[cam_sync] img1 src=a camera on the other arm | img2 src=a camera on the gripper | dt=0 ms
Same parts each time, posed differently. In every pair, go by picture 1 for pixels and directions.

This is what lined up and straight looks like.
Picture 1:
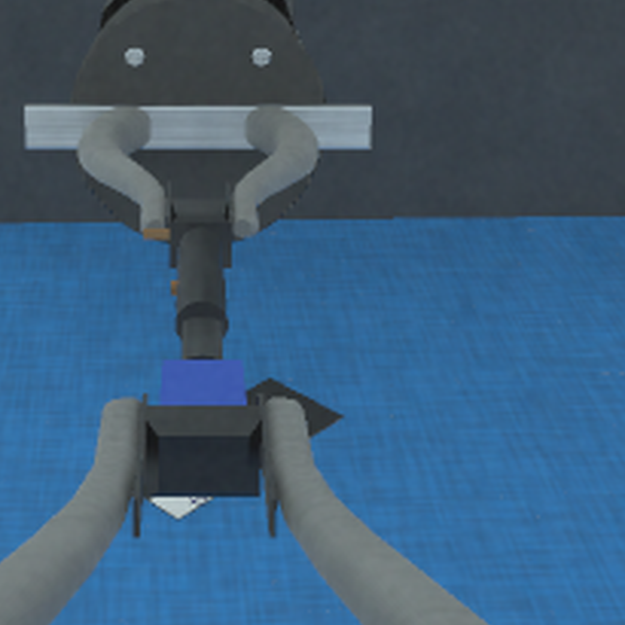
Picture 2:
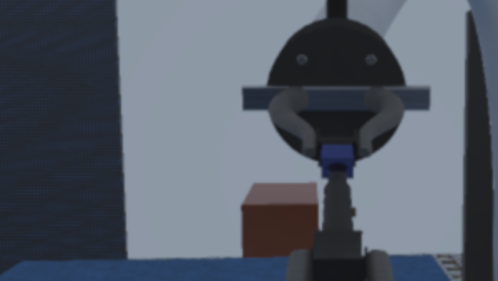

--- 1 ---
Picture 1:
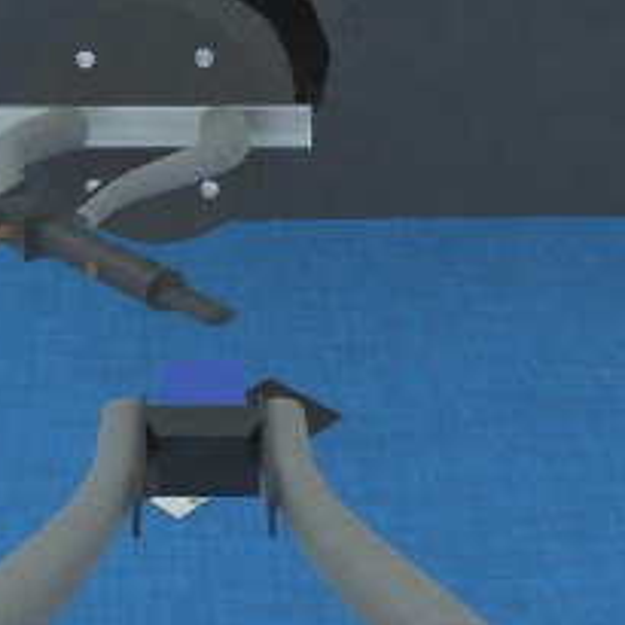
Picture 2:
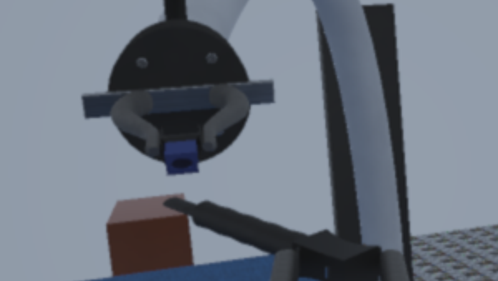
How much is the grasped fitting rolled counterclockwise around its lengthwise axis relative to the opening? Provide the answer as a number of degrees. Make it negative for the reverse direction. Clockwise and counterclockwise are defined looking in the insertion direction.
-2

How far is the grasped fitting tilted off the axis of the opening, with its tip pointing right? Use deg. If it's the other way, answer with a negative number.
34

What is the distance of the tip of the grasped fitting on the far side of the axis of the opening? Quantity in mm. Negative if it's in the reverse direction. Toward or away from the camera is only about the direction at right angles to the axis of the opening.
2.3

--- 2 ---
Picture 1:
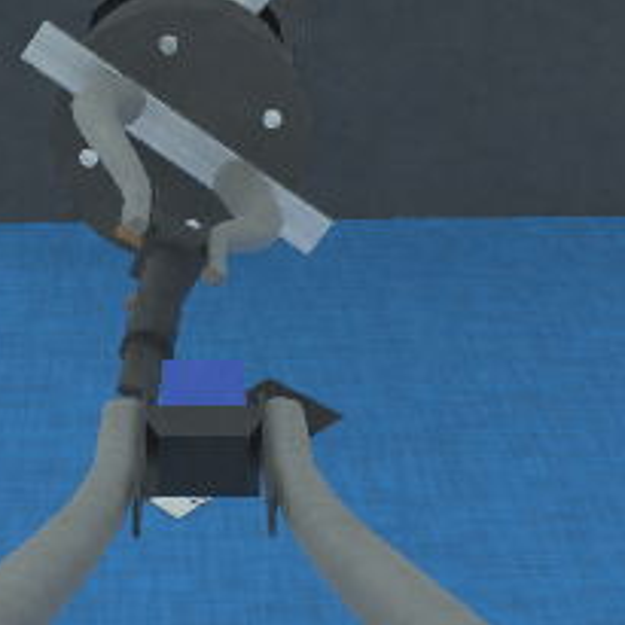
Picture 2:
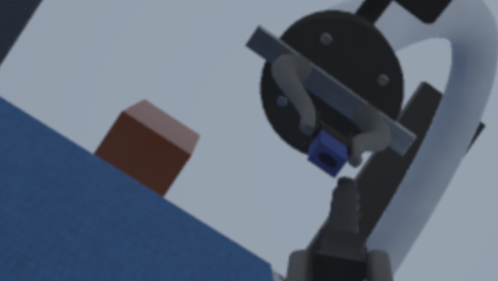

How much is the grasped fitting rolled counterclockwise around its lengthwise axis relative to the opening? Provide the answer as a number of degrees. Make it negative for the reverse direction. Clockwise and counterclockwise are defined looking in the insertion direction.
26

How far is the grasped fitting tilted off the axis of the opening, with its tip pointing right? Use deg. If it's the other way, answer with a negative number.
-3

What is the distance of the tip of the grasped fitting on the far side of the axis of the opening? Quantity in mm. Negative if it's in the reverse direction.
2.3

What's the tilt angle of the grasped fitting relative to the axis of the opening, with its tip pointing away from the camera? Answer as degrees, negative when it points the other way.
0

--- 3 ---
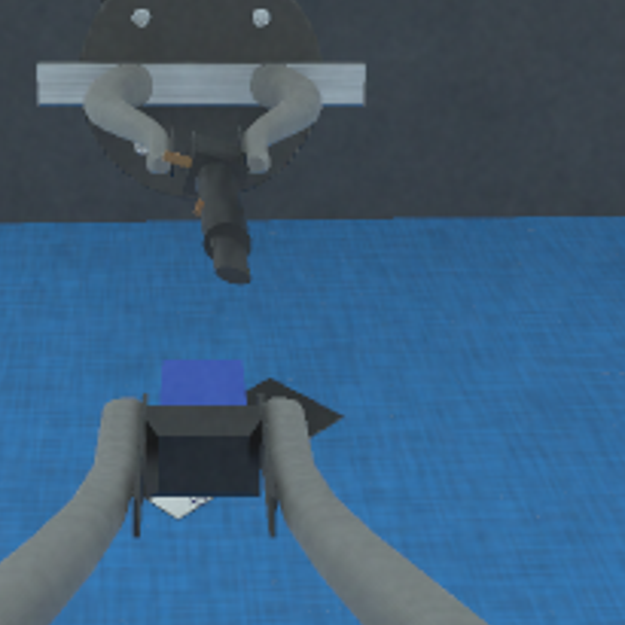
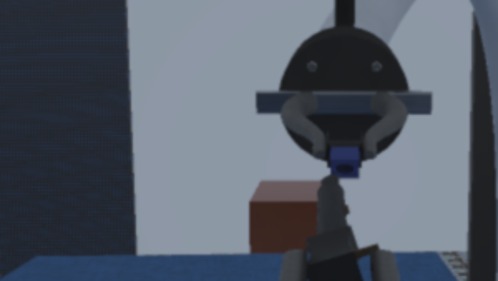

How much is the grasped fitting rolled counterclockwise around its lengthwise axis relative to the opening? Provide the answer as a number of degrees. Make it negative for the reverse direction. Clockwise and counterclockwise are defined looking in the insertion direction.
17

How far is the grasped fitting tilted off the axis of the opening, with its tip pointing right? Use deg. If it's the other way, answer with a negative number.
2

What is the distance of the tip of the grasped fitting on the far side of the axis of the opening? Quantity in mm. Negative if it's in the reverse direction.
-5.8

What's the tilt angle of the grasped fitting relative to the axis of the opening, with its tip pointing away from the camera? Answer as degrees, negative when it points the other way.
1

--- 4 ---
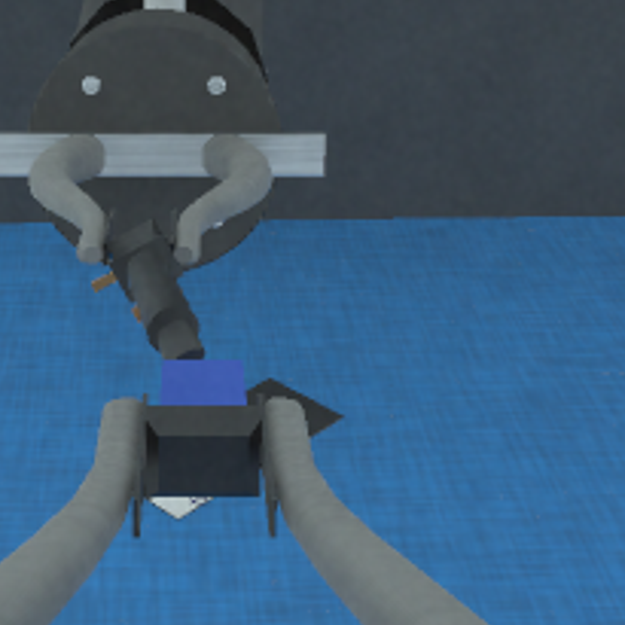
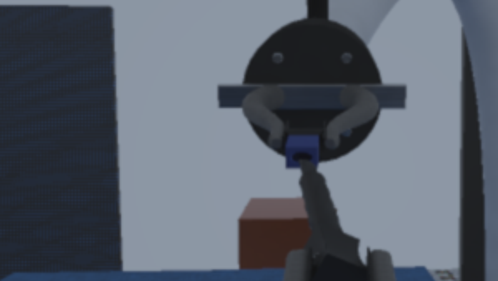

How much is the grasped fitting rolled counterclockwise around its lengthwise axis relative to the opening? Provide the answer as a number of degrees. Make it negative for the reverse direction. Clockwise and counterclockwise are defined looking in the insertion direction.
-28

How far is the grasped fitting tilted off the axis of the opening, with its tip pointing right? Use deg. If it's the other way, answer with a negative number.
8

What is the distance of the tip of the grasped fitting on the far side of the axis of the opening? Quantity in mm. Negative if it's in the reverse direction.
-0.1

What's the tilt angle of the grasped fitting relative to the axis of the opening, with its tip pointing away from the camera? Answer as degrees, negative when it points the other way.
-5

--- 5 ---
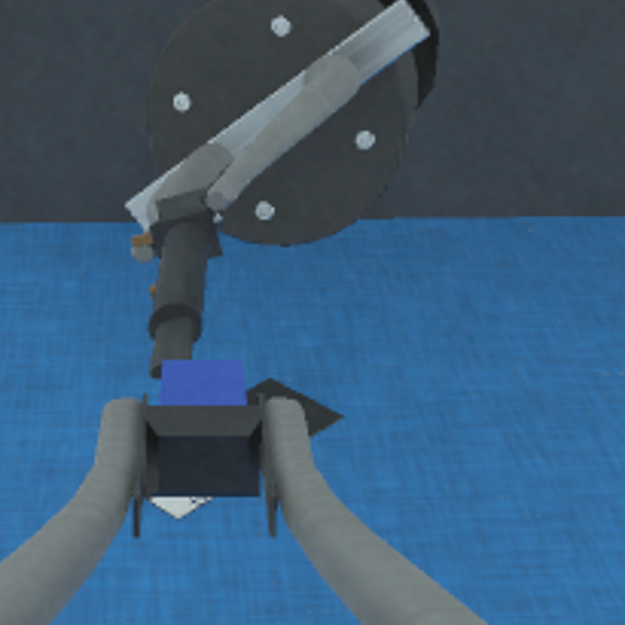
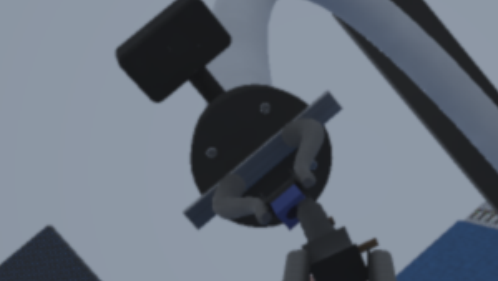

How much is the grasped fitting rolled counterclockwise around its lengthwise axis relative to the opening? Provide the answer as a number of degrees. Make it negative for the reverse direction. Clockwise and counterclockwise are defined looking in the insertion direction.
-16

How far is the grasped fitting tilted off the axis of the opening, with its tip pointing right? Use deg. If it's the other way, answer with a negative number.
-2

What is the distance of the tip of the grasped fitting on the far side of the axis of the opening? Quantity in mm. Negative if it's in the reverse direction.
-1.0

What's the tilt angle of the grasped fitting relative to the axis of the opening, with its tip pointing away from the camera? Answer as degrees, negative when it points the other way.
1
